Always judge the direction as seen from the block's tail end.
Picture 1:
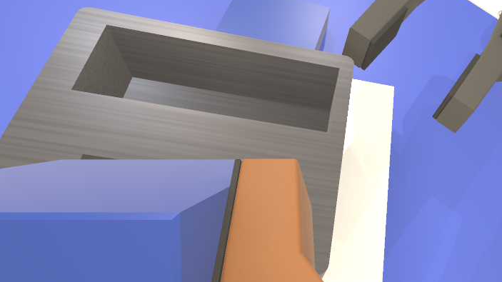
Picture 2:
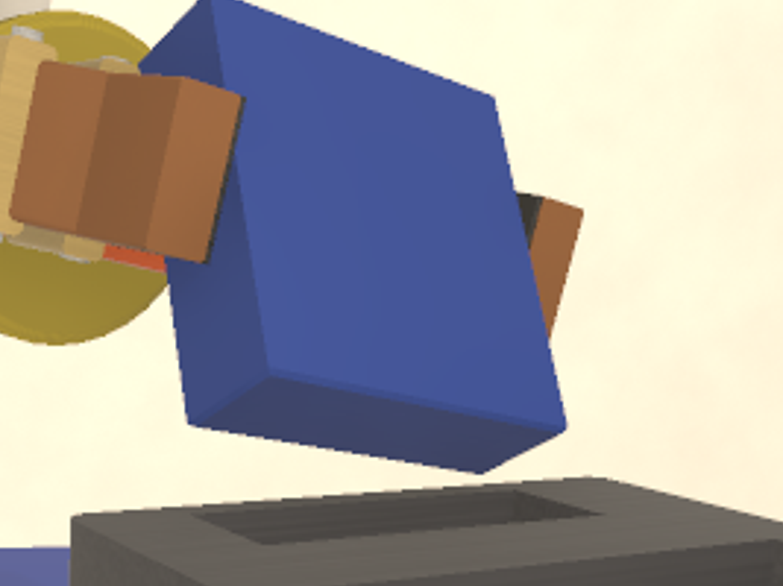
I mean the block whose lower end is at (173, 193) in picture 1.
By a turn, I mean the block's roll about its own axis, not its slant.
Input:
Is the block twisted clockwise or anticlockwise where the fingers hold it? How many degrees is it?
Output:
0°
